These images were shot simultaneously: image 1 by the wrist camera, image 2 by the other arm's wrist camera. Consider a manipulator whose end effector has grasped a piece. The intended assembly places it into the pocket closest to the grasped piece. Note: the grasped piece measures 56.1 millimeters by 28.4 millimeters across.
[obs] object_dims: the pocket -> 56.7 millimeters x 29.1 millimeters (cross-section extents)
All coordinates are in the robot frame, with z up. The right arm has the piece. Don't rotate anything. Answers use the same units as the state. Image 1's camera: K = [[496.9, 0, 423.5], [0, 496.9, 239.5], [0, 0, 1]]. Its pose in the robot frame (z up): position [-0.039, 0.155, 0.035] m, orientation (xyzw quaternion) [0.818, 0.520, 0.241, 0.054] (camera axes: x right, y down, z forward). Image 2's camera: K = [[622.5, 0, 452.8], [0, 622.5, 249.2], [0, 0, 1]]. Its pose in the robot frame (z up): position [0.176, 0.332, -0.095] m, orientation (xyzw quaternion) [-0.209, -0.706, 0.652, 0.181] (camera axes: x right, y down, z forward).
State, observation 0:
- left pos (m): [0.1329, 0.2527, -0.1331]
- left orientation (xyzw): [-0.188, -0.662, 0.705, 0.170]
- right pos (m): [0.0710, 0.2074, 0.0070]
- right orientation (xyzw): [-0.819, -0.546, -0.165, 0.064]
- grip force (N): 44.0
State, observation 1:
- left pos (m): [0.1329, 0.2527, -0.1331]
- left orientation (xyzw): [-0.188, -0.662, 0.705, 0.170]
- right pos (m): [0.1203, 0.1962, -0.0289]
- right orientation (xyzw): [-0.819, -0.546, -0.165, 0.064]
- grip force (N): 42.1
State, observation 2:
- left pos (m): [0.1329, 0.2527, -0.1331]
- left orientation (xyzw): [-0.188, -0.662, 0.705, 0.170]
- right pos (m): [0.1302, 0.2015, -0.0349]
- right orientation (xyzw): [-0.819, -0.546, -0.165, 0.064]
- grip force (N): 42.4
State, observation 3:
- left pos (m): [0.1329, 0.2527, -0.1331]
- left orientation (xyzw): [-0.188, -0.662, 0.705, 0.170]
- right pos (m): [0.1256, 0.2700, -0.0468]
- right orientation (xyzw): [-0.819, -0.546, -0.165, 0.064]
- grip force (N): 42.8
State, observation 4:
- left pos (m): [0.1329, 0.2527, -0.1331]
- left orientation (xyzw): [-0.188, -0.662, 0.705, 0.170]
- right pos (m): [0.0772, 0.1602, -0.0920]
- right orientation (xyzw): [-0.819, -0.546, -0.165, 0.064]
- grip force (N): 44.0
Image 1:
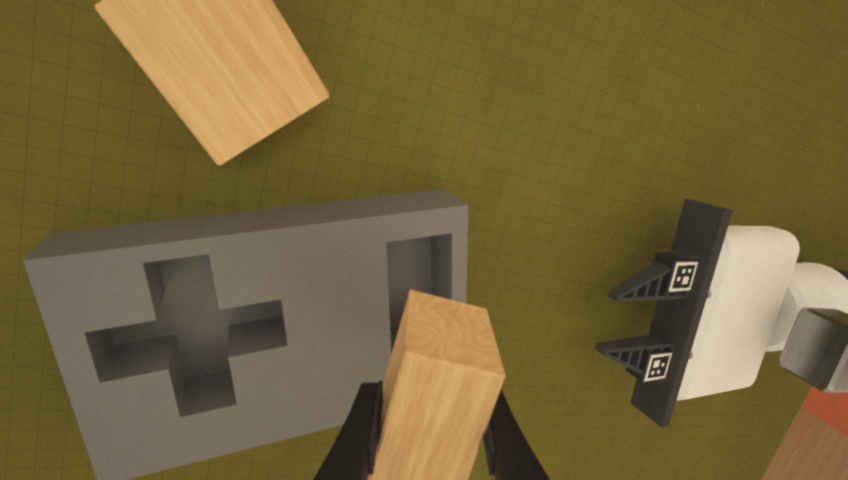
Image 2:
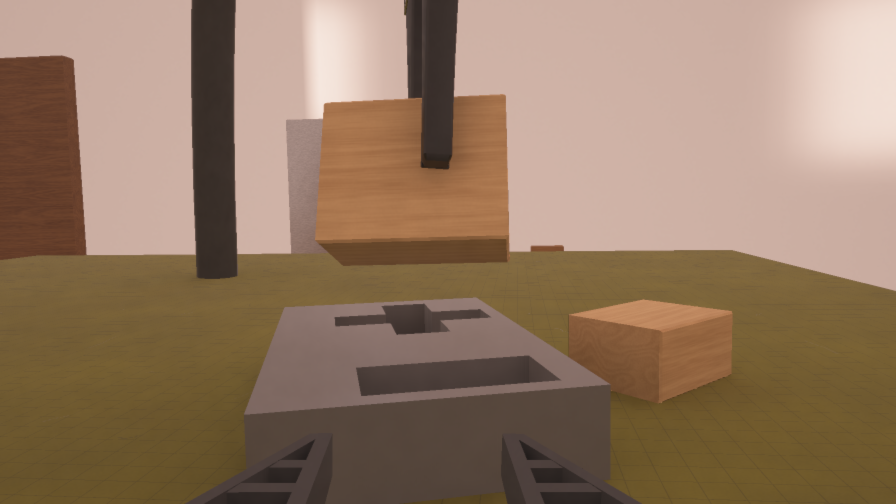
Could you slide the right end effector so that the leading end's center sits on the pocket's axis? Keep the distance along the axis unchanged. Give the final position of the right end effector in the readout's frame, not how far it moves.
[0.0727, 0.1726, -0.0920]
